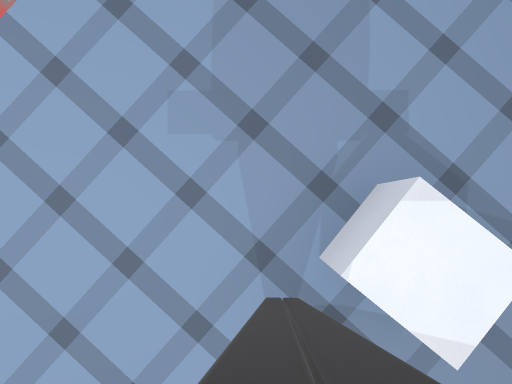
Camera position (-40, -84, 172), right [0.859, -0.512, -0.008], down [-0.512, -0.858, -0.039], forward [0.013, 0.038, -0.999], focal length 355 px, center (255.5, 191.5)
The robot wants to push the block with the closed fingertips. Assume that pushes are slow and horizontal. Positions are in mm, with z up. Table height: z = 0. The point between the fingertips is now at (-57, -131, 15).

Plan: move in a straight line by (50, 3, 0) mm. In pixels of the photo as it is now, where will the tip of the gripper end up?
(377, 252)

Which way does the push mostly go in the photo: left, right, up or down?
right

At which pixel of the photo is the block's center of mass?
(411, 262)

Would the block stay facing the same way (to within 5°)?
No
